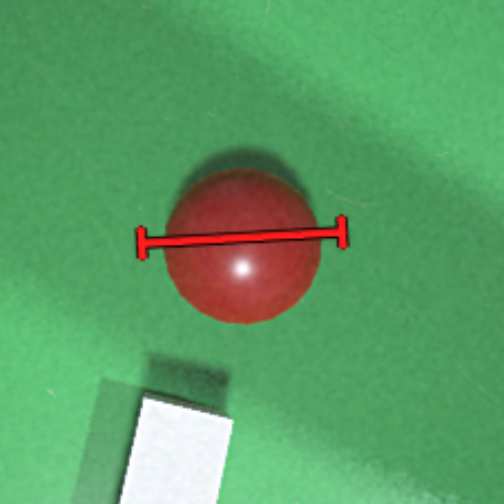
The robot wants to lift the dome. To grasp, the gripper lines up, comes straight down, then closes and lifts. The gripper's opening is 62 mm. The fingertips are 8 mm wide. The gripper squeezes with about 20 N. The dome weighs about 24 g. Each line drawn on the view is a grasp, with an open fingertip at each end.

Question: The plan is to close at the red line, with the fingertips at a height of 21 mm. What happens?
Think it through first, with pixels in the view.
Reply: Open fingertips: (141, 243) and (342, 232)
Way in: clear.
The fingers overlap it by 6 mm from their tips.
They meet a corner or a slope.
That's too steep for friction to hold.
Answer: It slips out of the fingers as they lift.
